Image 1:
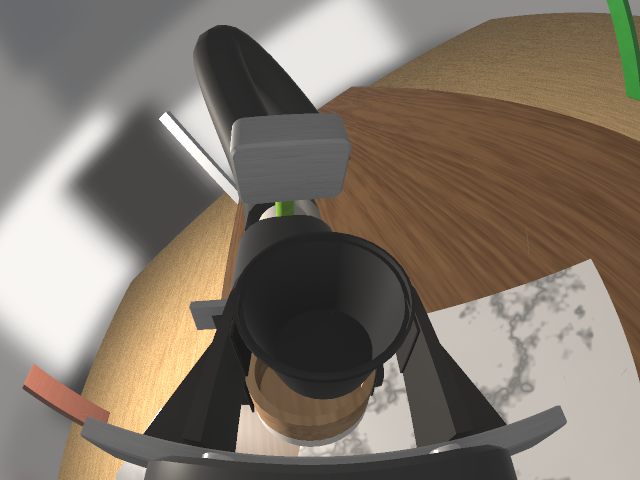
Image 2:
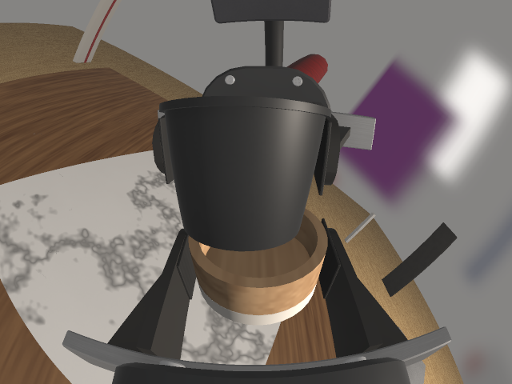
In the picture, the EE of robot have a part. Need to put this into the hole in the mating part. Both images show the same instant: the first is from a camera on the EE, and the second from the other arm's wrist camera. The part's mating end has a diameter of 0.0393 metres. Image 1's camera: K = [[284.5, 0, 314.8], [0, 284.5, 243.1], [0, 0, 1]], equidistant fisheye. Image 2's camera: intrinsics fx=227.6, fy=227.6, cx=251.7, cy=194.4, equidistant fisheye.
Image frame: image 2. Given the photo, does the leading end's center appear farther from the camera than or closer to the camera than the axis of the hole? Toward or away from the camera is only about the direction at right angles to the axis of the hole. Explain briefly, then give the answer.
Image 2: leading end at [241, 220], hole at [258, 231]
Image 1: leading end at [323, 350], hole at [309, 367]
Let g be the gap along the axis, d the offset away from image 2's camera, and s the offset to the right in image 2
s ≈ -5.8 mm
In image 2 it looks 3.6 mm out along the axis: 0.77 g + 0.63 d + 0.03 s = 3.6
In image 1 it looks 6.1 mm out along the axis: 0.57 g - 0.82 d - 0.1 s = 6.1
Solving: g = 6.6 mm, d = -2.1 mm
=> Closer

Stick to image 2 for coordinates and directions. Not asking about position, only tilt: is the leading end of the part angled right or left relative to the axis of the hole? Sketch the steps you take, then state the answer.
Leading end at [241, 220]
30 mm back along its center line: [244, 129]
If it were straight, that would be at [239, 132]
The difference has a component of 4.5 px right
At about 3.43 px/mm, that's 4.5 / 3.43 = 1.3 mm
Its rear end leans asin(1.3 / 30) = 2° that way, so its leading end points left
=> Left

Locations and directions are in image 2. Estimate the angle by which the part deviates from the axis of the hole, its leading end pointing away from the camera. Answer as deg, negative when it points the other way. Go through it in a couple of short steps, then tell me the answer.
If it were straight, the part would be seen about 53° from end-on
It's seen about 65° from end-on
Its rear end leans 65 - 53 = 12° farther from the camera, so its leading end points closer to the camera
=> -12

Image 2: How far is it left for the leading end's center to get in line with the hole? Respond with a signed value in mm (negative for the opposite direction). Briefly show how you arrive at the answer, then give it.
Leading end at [241, 220], hole at [258, 231]
Gap along the axis ≈ 6.7 mm
Pushed straight in, it lands at [242, 235]
Its miss has a component of 16.3 px left
Scale that way ≈ 2.78 px/mm
Offset = 16.3 / 2.78 = 5.9 mm
=> -5.9
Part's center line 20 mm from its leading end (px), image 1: [323, 324]
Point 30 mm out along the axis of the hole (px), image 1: [307, 313]
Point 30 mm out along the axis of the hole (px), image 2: [259, 152]
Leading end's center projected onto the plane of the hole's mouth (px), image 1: [323, 360]

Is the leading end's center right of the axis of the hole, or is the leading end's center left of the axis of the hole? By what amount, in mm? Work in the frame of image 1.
5.4 mm right

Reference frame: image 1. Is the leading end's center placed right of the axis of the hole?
Yes
